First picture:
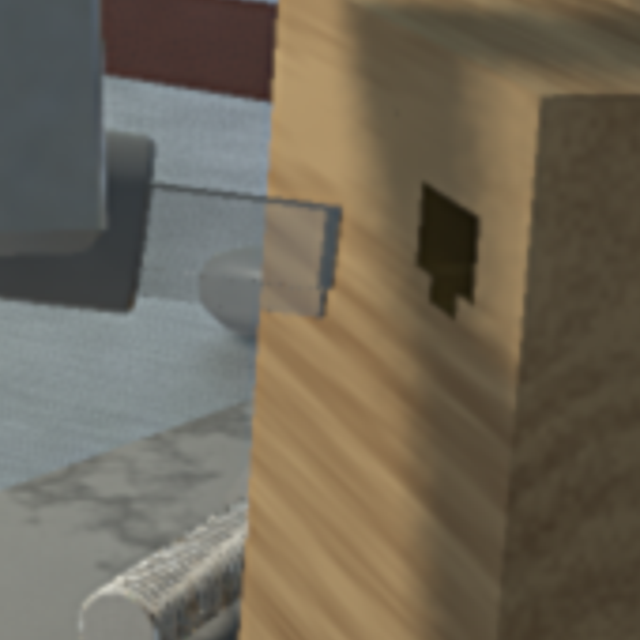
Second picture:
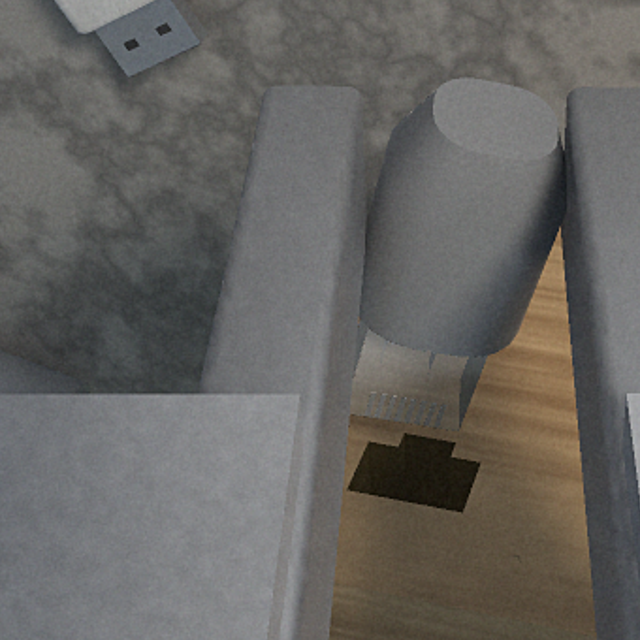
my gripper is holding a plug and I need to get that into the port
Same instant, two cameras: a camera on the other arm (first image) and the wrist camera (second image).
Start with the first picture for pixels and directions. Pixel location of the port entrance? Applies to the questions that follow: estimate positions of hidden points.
[447, 242]
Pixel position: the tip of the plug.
[329, 249]
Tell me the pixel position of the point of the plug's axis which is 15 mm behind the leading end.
[142, 225]
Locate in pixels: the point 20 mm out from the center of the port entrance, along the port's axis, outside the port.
[213, 249]
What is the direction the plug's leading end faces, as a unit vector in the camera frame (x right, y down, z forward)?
[0.98, 0.13, 0.13]
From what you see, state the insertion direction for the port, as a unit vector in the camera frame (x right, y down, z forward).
[0.93, -0.01, 0.37]
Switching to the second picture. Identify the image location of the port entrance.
[414, 476]
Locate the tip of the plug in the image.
[402, 397]
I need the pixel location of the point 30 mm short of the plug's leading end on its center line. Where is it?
[474, 184]
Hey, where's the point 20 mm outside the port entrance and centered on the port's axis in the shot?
[411, 326]
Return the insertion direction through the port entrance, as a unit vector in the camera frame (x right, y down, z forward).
[-0.01, 0.83, 0.56]
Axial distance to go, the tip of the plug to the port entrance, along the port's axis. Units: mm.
10.6 mm
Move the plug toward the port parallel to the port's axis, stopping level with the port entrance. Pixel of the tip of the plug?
[404, 474]
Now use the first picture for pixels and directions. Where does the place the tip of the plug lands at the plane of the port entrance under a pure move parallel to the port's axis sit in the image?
[452, 245]
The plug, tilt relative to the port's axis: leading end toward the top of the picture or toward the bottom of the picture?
down
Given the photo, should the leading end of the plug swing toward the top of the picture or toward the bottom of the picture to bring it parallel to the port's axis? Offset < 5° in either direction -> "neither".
up
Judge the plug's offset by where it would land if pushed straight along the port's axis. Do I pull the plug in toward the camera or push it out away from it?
Push it out away from the camera, 1.0 mm.
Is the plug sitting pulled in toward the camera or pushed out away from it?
Pulled in toward the camera, 1.0 mm.
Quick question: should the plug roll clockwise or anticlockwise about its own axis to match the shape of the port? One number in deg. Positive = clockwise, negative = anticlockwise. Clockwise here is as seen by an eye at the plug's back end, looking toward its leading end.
14.9
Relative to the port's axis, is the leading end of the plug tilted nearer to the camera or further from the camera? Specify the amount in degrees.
nearer, 13.5°
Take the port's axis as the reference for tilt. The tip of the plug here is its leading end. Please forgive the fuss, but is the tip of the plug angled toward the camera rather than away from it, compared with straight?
Yes
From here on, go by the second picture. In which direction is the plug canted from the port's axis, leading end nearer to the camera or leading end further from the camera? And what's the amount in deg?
further, 9.6°
